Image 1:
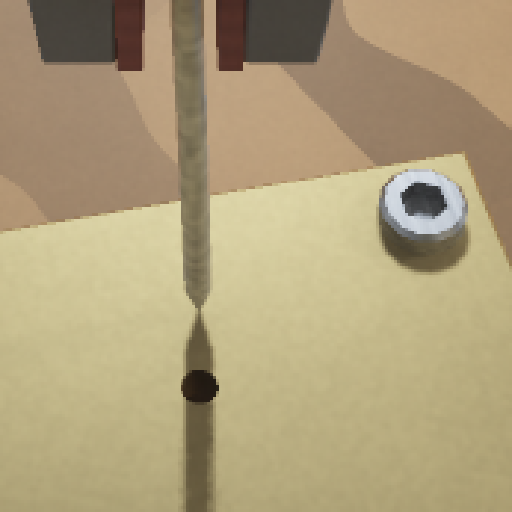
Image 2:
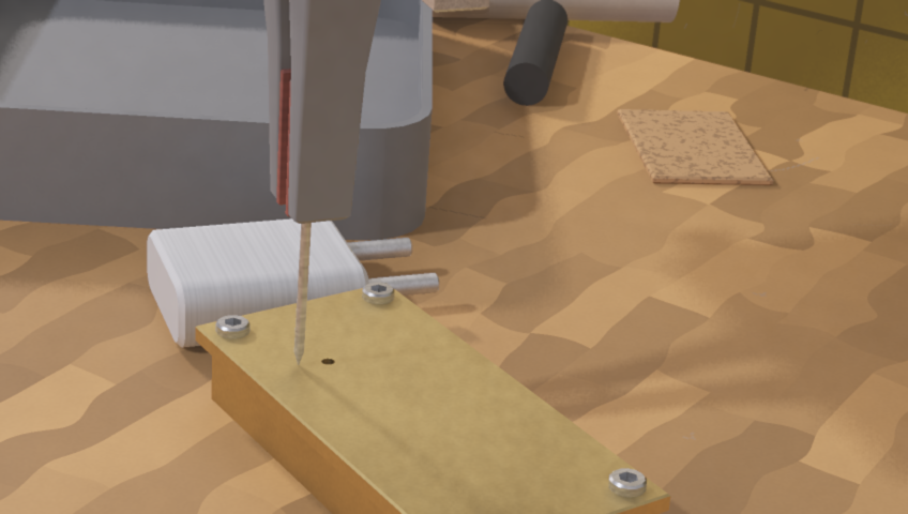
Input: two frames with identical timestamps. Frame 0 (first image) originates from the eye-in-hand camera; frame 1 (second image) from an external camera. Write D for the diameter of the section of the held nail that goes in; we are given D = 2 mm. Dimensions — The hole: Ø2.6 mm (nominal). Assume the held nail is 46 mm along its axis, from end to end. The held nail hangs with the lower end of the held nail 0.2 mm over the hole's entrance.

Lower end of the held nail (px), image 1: (199, 309)
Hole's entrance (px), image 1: (199, 386)
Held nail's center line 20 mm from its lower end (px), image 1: (192, 141)
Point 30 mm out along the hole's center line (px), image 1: (204, 118)
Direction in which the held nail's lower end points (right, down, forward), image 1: [0.03, 0.72, 0.70]
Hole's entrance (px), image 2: (328, 361)
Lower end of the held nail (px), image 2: (298, 364)
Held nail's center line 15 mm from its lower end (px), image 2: (302, 296)
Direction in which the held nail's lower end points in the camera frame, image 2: [-0.08, 0.89, 0.45]
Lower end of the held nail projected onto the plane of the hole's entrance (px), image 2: (298, 365)
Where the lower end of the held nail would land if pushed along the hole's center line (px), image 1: (199, 310)
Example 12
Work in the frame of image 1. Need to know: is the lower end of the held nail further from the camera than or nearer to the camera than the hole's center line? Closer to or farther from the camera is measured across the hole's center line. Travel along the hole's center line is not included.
Further
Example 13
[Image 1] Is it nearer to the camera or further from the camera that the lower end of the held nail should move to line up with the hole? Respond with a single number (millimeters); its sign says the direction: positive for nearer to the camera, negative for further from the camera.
+6.1
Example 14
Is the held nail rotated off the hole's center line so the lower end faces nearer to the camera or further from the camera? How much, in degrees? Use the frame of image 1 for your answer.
0°
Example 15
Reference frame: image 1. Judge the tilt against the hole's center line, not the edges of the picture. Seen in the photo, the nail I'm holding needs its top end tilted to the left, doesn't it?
No
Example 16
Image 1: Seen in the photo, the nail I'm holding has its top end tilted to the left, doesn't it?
Yes
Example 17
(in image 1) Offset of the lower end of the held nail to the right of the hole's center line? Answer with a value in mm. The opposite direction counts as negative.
-0.1
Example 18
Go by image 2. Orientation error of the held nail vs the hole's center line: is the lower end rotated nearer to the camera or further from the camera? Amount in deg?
2° further
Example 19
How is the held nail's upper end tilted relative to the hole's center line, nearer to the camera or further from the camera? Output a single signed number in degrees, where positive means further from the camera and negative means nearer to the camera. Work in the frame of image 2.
-2
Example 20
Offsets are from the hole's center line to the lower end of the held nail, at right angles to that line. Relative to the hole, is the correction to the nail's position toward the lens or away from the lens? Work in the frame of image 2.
Away from the lens
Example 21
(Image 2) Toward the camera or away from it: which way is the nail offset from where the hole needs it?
Toward
